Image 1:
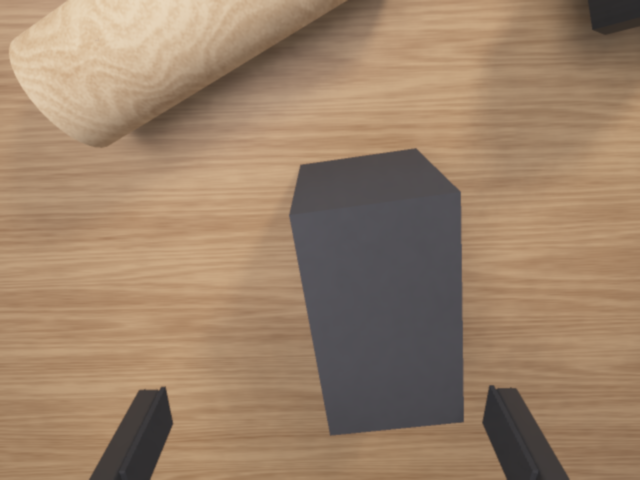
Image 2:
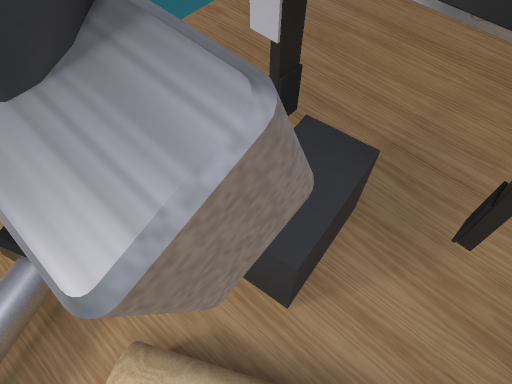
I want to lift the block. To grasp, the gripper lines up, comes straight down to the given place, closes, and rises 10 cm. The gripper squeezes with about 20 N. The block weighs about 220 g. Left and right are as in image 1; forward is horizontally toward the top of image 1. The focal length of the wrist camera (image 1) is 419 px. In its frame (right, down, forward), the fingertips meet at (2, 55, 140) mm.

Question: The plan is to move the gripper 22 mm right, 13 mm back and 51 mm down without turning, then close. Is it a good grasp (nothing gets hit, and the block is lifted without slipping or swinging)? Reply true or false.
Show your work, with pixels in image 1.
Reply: Open fingertips: (258, 341) and (488, 340)
Their height above the table: 14 mm
Way in: clear.
The fingers overlap it by 47 mm from their tips.
Width at the pads: 48 mm
Once gripped, the pads press on it head-on.
Weight: about 220 g
Center of mass: (375, 283), 40 mm horizontally from the middle of where it's gripped
The pads can hold that.
Answer: true

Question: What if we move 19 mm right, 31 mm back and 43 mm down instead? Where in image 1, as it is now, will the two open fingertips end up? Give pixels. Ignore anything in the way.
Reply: (252, 386) and (483, 385)

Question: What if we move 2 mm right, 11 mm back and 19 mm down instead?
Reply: (194, 388) and (467, 387)

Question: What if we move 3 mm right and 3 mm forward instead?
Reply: (177, 397) and (495, 396)

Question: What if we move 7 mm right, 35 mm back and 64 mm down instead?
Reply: (235, 362) and (443, 361)

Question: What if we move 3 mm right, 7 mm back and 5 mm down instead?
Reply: (187, 407) and (486, 406)

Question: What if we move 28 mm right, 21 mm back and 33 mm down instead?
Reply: (269, 383) and (516, 382)
